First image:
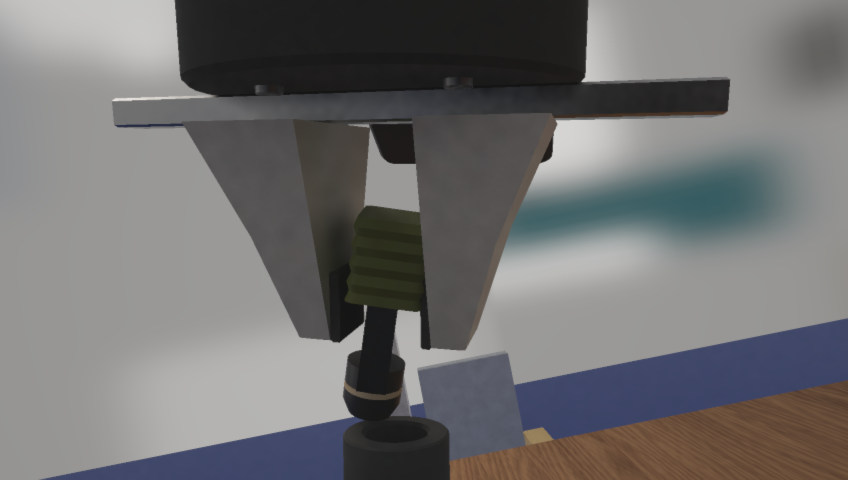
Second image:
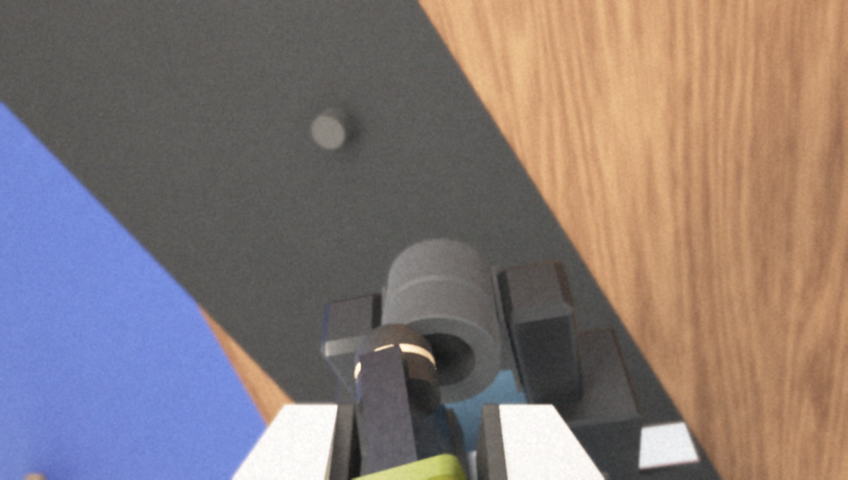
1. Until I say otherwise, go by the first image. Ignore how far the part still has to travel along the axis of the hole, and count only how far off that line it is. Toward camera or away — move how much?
8.4 mm toward the camera.
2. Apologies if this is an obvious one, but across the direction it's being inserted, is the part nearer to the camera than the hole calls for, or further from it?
further
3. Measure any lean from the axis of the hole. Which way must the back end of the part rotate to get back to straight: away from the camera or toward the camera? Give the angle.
Away from the camera, 10.9°
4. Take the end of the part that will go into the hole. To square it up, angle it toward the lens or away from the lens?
Toward the lens
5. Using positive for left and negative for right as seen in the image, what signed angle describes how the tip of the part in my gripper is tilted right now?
8.2°
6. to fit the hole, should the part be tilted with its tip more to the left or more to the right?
right
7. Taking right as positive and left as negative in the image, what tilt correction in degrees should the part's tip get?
8.2°
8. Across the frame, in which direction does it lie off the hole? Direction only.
left
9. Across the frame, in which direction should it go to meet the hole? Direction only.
right
